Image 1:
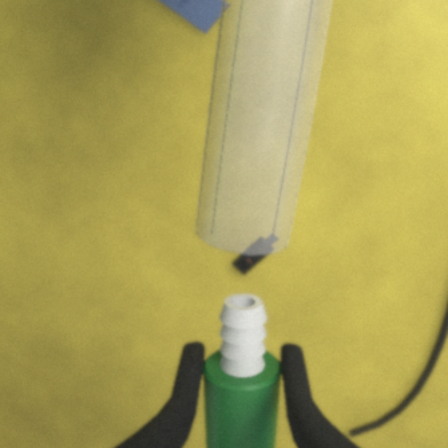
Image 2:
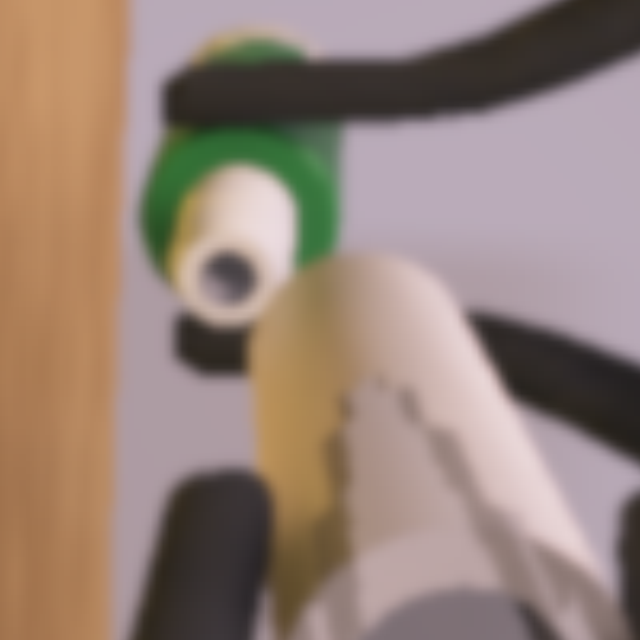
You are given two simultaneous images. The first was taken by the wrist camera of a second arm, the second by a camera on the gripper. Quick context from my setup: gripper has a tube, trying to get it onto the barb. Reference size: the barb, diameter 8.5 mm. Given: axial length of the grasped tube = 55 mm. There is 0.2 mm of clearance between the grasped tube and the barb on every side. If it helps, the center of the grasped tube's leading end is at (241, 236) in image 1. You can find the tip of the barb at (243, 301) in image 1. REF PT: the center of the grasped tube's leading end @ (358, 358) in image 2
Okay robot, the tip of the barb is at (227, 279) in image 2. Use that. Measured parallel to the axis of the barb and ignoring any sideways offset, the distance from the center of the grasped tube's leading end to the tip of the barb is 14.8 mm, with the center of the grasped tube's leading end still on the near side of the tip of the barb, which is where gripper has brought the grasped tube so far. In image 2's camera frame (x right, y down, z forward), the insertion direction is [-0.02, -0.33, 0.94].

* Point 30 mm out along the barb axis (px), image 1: (245, 126)
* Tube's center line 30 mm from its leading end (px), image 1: (273, 24)
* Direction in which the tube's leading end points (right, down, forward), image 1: [-0.13, 0.85, 0.51]
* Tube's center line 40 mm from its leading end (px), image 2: (421, 570)
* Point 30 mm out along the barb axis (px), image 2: (194, 455)
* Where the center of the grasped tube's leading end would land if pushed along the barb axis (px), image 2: (359, 280)
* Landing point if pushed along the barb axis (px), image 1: (240, 326)
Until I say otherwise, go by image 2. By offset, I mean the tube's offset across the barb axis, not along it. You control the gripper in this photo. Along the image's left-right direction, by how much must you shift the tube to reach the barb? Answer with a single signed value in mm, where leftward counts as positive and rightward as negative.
+9 mm
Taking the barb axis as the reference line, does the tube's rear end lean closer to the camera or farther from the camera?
Closer
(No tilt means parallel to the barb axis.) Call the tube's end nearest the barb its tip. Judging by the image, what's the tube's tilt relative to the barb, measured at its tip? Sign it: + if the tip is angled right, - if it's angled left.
-3°
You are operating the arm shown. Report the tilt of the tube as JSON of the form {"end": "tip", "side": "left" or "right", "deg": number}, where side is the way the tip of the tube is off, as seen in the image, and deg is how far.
{"end": "tip", "side": "left", "deg": 3}
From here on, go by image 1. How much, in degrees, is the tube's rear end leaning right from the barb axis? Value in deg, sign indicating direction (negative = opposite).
7
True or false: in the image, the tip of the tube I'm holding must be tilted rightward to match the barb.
True
